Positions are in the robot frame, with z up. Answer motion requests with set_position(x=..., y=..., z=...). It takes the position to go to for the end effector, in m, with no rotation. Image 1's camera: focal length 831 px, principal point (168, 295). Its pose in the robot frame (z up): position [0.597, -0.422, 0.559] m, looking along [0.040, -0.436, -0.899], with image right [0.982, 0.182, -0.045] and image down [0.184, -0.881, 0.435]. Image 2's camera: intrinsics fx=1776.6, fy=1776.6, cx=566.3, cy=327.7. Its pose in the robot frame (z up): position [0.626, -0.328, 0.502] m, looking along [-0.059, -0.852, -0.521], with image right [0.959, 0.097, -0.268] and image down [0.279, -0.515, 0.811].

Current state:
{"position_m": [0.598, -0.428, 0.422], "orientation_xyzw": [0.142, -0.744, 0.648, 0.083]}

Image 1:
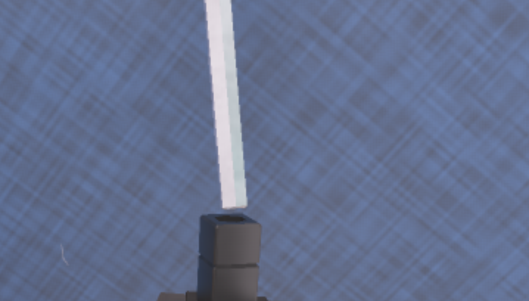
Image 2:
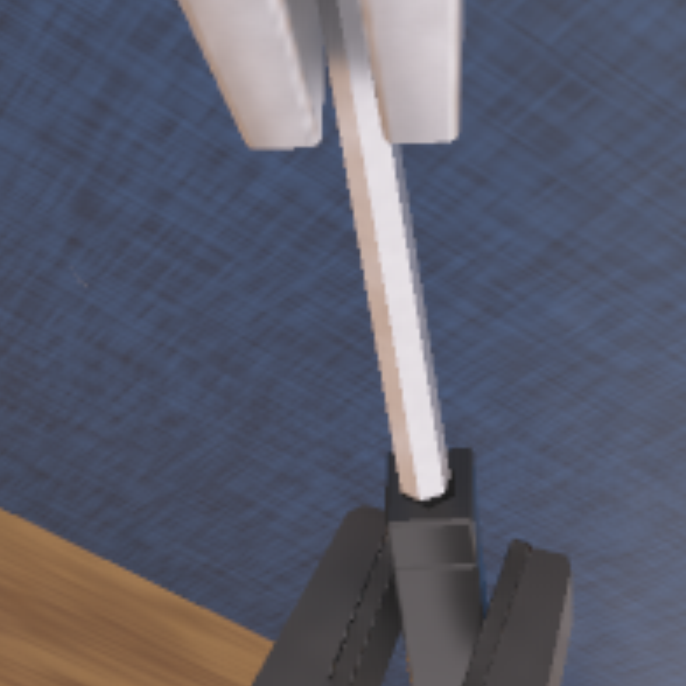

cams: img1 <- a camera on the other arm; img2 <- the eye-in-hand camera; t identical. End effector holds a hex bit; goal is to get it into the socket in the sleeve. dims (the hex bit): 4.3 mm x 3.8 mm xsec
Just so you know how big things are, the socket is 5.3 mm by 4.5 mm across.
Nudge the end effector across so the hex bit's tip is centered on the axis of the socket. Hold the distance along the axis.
set_position(x=0.598, y=-0.428, z=0.420)
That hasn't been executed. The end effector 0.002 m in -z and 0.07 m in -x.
set_position(x=0.528, y=-0.428, z=0.420)
